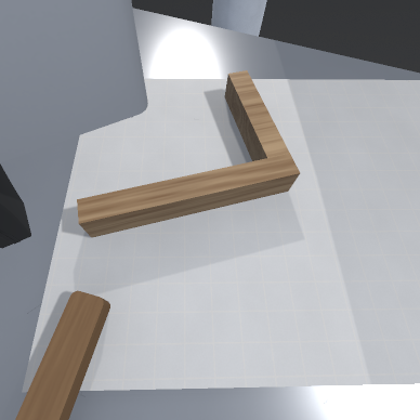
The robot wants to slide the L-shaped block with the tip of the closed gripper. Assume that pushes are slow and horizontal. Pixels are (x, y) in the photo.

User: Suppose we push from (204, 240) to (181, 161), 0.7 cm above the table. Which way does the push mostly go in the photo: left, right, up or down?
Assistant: up

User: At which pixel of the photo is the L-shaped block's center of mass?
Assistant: (217, 164)

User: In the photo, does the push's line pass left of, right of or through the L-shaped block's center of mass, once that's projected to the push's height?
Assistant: Left of it

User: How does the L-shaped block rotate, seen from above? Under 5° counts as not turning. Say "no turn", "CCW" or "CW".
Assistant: CW
